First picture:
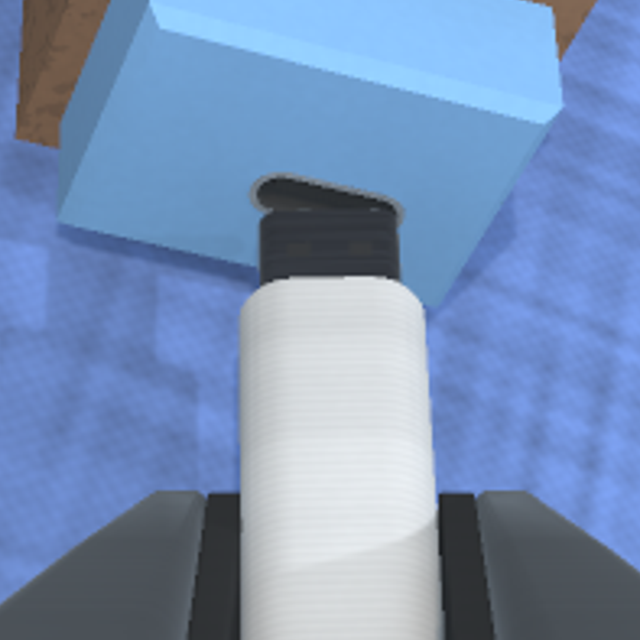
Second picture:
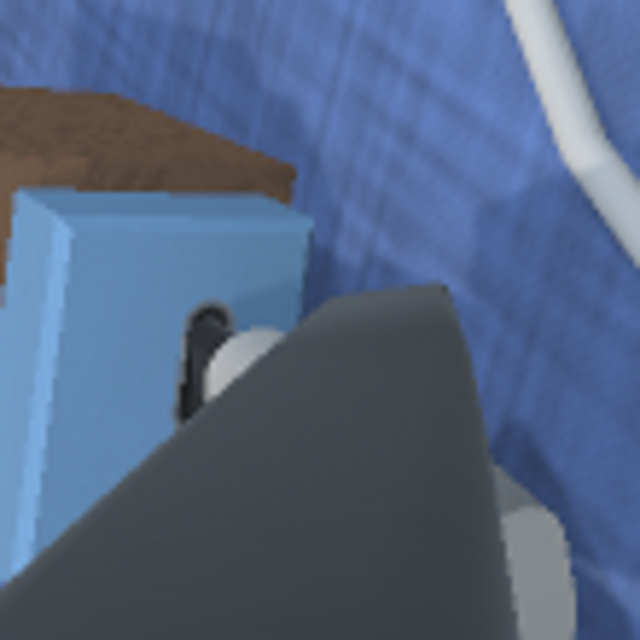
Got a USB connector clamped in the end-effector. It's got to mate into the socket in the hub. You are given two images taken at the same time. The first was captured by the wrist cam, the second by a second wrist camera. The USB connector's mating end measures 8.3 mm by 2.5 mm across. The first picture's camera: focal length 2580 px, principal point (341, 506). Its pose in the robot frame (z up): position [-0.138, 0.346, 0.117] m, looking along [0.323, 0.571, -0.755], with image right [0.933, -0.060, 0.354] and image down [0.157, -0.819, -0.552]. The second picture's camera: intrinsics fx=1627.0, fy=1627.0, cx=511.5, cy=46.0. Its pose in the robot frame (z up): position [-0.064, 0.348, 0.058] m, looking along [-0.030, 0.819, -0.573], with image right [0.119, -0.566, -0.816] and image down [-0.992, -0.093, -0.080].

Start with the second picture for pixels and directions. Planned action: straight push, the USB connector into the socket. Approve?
Not yet. Turn the USB connector 20.8° clockwise, as seen from its back end. Then push it straight in.
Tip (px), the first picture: (328, 221)
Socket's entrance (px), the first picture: (327, 204)
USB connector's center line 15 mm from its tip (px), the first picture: (335, 421)
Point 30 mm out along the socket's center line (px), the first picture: (341, 626)
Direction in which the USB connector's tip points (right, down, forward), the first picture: [-0.03, -0.81, 0.58]
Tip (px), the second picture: (211, 373)
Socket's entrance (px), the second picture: (203, 368)
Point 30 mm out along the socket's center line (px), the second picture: (432, 530)
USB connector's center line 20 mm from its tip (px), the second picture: (353, 474)
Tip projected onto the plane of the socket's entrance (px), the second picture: (203, 368)
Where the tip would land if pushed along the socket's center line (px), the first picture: (327, 204)
